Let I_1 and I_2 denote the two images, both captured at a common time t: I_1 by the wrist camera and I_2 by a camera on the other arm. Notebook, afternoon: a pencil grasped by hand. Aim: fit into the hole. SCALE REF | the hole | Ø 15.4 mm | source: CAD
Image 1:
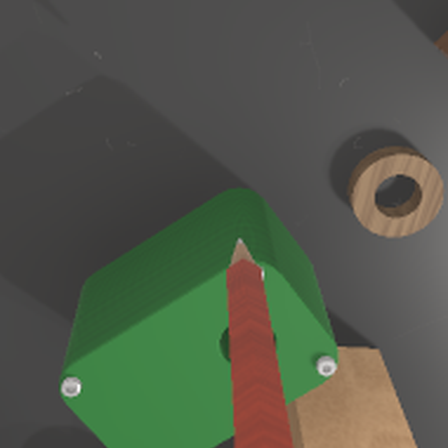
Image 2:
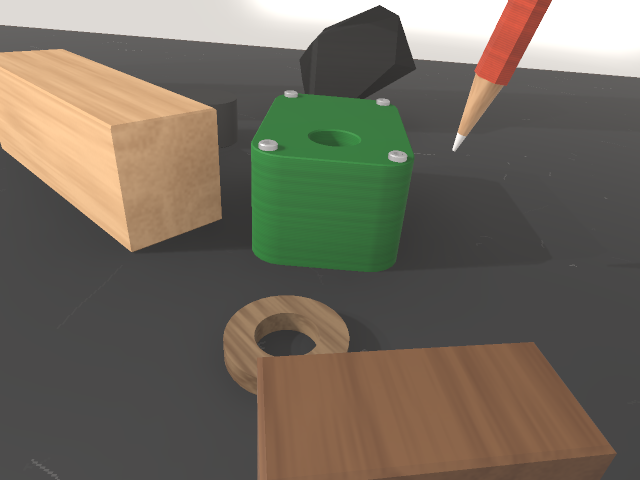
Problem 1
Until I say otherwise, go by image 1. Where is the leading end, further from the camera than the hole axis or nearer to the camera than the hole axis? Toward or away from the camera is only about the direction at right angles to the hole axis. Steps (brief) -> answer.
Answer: Image 1: leading end at (239, 240), hole at (247, 345)
Image 2: leading end at (453, 150), hole at (334, 137)
Let g be the gap along the axis, d the offset away from image 1's camera, and s the offset to the right in image 1
s ≈ 1.4 mm
In image 1 it looks -22.3 mm out along the axis: 0.7 g + 0.71 d = -22.3
In image 2 it looks 31.6 mm across the axis (right is positive): -0.89 d - 0.46 s = 31.6
Solving: g = 4.9 mm, d = -36.2 mm
So: Nearer
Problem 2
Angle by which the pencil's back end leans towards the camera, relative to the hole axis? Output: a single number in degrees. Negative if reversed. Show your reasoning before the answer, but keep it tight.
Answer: If it were straight, the pencil would be seen about 36° from end-on
It's seen about 23° from end-on
Its back end leans 36 - 23 = 13° nearer to the camera, so its leading end points further from the camera
So: 13
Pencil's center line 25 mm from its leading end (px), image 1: (245, 290)
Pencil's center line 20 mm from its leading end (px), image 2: (490, 77)
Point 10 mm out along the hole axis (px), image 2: (337, 104)
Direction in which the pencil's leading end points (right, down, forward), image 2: [-0.29, 0.76, 0.58]
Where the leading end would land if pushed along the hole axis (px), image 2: (449, 168)
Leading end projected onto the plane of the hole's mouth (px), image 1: (238, 227)
